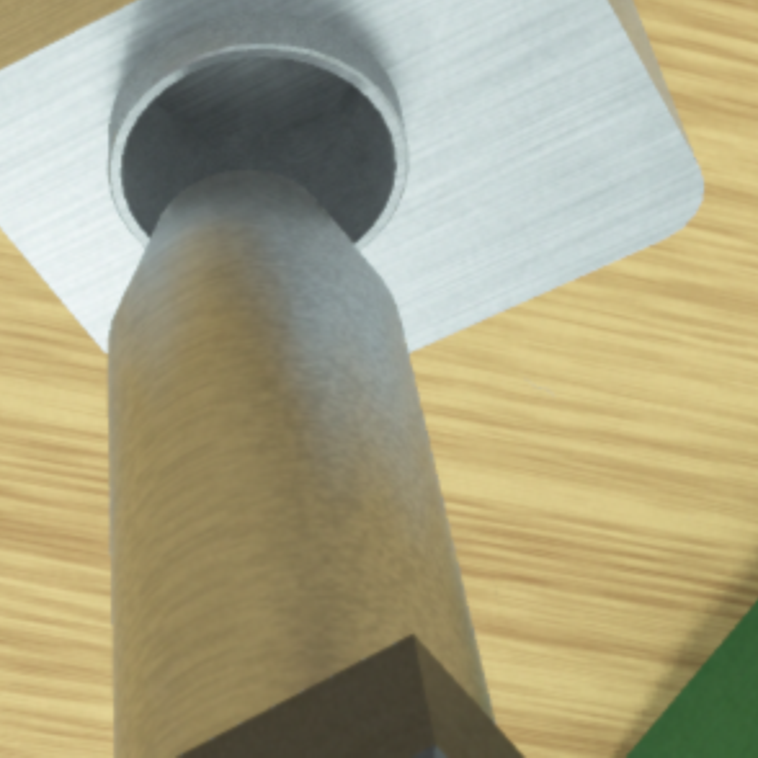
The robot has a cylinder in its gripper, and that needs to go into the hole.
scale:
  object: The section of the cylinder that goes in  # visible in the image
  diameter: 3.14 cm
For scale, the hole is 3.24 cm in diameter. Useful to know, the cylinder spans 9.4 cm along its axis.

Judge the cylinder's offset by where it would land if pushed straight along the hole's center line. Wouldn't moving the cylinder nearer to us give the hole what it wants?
Yes
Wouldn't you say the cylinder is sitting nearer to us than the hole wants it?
No
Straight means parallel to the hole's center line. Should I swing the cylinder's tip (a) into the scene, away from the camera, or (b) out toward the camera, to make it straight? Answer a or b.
b
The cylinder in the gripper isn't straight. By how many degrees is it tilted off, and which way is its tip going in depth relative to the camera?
3.2°, tip away from the camera
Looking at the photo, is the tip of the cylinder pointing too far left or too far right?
It's pointing too far left.
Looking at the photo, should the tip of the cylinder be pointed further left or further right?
It should be pointed further right.
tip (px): (241, 243)
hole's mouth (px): (258, 172)
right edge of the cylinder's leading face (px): (329, 235)
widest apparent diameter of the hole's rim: 276 px
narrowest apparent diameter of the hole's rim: 219 px
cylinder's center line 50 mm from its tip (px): (282, 565)
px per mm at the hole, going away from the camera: 6.8
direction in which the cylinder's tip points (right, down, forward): [-0.08, -0.49, 0.87]
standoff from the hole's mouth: 9 mm
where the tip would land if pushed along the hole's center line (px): (239, 196)
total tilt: 3.9 degrees
